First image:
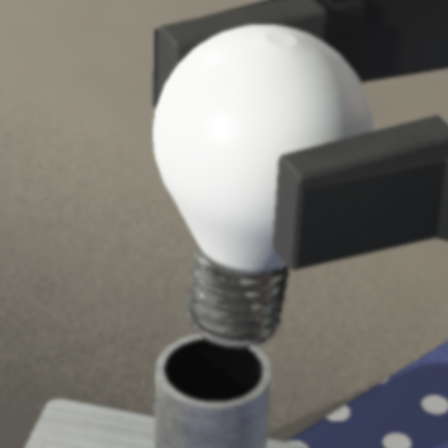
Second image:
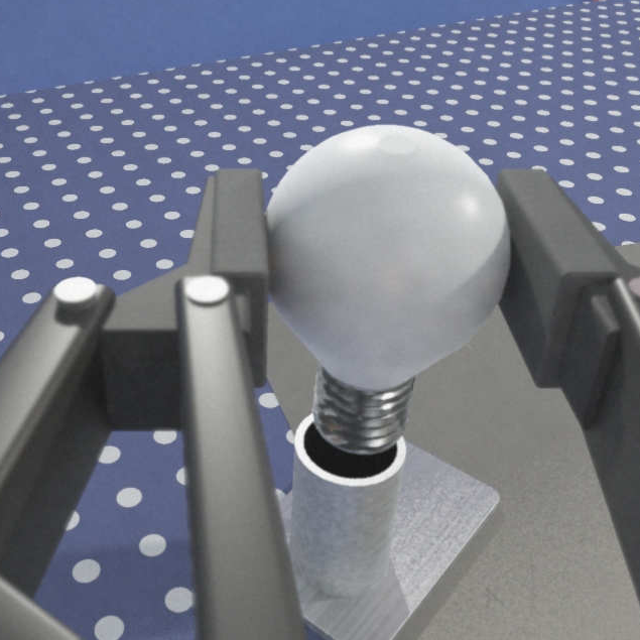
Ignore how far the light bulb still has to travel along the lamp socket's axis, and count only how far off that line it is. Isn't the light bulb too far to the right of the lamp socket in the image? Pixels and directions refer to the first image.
Yes
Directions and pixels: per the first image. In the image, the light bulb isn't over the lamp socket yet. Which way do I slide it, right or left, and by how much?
Left, 2.9 mm
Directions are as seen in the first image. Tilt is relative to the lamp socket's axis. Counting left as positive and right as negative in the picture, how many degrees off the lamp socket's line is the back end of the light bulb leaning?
-5.6°
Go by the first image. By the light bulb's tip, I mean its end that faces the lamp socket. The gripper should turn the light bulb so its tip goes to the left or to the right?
So the tip goes to the right.
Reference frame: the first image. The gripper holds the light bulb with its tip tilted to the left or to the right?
The tip is tilted to the left.
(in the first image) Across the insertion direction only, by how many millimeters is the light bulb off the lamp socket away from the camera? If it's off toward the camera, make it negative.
+2.2 mm
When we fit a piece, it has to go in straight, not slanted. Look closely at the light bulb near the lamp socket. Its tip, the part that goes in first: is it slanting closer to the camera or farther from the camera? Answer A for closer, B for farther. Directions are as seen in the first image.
A
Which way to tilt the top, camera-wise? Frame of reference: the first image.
Toward the camera.
